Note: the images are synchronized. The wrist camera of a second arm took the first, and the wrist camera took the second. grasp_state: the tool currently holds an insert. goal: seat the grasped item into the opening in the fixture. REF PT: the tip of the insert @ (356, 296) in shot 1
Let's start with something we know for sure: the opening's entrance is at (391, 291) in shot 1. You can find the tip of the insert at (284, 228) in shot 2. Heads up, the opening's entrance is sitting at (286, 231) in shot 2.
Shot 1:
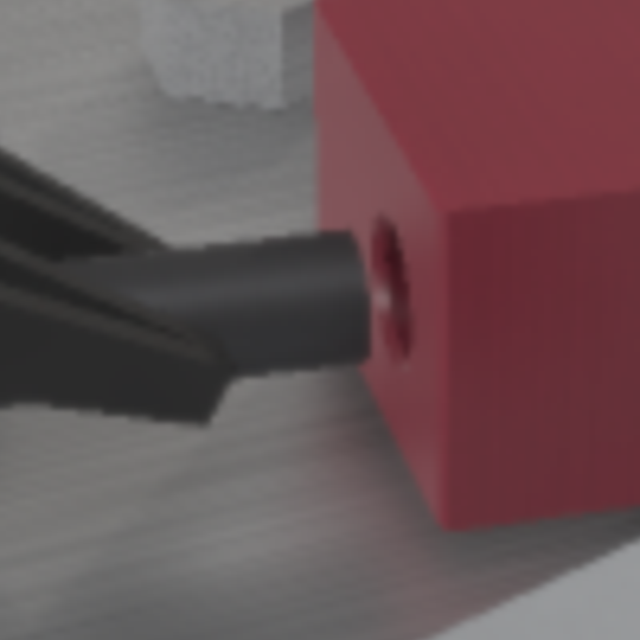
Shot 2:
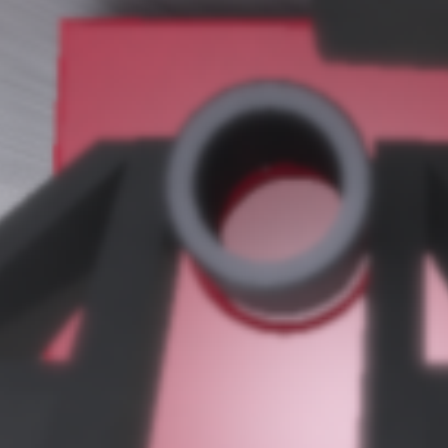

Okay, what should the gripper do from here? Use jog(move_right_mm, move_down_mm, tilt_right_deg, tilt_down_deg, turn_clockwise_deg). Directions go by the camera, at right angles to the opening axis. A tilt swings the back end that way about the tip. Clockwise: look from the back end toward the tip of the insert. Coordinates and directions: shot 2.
jog(0.0, 0.0, 0, 0, 0)
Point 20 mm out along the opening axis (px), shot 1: (76, 329)
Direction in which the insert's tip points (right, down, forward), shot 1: [0.94, -0.13, 0.30]
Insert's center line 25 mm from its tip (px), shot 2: (268, 185)
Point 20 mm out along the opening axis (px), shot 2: (274, 199)
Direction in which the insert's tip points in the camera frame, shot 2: [-0.05, 0.28, 0.96]
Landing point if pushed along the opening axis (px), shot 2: (285, 231)
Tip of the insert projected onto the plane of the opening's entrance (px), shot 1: (391, 292)
